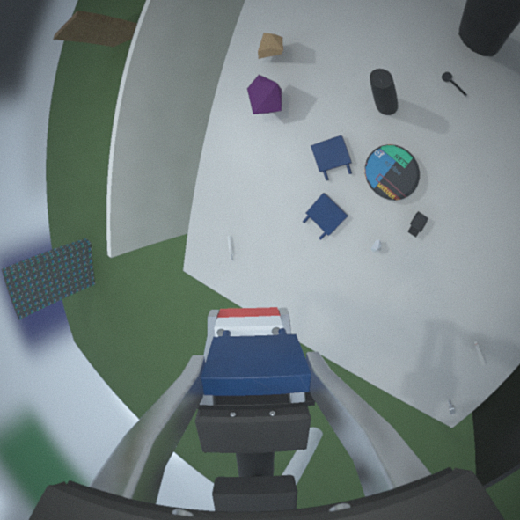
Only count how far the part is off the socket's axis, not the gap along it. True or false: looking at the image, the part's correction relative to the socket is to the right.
False

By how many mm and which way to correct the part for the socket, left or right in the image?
4.1 mm left
